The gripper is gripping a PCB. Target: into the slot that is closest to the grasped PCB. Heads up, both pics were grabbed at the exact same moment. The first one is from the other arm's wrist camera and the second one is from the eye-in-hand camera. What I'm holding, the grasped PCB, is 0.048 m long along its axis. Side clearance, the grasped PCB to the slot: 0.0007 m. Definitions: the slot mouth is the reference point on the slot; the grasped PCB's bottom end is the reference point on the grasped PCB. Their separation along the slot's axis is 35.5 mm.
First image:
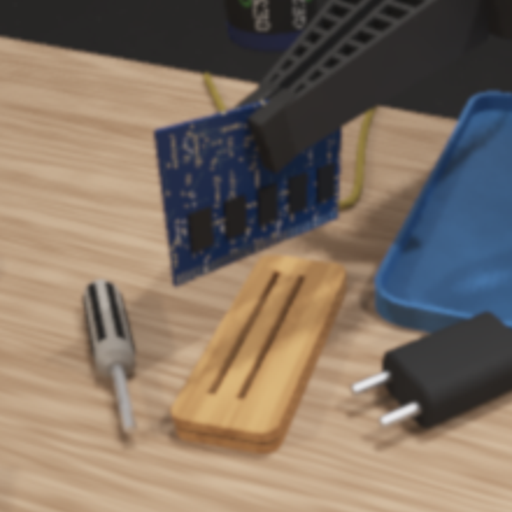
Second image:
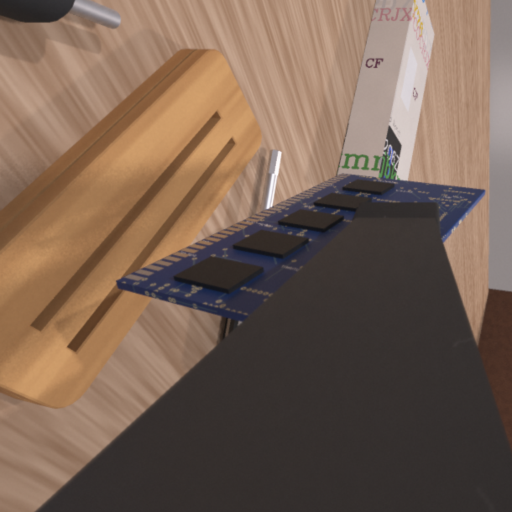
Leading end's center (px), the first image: (262, 249)
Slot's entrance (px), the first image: (273, 330)
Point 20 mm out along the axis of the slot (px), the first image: (268, 287)
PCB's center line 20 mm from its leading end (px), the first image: (261, 193)
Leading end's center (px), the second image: (261, 214)
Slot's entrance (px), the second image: (146, 200)
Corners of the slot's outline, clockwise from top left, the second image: (217, 111), (221, 119), (43, 330), (32, 324)
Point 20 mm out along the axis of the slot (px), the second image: (209, 207)
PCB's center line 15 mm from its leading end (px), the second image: (311, 222)
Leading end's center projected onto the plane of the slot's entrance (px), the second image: (146, 201)
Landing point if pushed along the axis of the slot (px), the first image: (273, 330)
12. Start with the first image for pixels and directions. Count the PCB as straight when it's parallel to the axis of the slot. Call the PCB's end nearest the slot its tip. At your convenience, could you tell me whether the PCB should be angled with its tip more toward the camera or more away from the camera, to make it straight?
Away
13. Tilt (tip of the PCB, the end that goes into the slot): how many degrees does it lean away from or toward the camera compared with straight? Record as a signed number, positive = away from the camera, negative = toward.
-3.8°
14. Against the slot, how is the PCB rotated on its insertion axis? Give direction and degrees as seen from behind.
Clockwise 28.1°
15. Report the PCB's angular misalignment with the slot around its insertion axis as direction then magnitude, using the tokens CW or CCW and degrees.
CW 28.1
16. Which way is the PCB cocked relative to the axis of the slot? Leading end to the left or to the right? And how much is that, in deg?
5.2° left
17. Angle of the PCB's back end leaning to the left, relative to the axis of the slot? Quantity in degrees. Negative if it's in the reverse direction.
-5.2
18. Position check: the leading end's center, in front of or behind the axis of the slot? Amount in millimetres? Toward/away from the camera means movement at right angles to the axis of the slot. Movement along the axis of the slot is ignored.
0.1 mm behind
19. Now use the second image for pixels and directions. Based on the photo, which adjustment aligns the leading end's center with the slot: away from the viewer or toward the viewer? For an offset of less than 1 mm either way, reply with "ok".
ok
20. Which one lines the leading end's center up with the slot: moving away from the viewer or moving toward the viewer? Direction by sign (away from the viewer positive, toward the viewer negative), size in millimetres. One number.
-0.2
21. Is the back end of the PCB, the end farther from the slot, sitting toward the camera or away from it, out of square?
Toward the camera
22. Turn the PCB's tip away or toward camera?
toward
